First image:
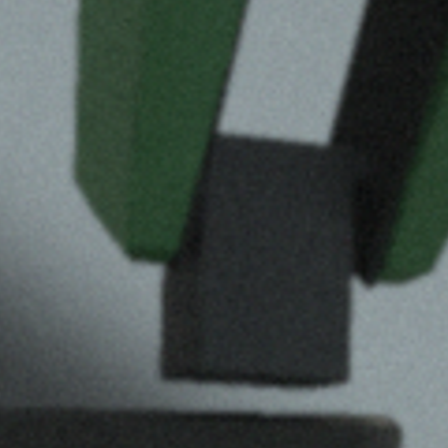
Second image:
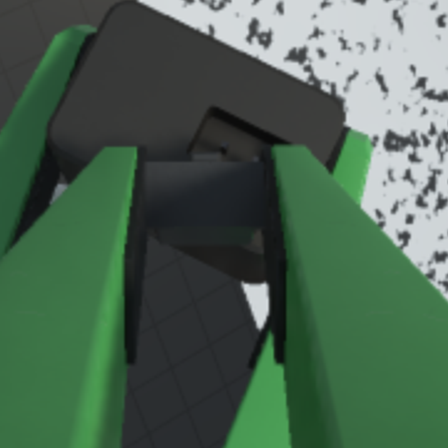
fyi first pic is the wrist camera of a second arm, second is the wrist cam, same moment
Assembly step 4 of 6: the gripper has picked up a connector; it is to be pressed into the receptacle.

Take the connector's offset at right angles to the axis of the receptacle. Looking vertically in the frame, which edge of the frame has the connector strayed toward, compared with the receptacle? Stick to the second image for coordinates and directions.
The bottom edge

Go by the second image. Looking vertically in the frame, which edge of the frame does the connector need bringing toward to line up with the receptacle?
The top edge

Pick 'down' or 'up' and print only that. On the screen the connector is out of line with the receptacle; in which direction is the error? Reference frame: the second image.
down

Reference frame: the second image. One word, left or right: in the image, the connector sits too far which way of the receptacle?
left

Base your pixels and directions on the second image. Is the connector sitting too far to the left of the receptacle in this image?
Yes

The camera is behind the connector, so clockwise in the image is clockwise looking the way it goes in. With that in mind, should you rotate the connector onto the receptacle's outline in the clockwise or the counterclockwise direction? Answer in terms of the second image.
Rotate it in the clockwise direction.
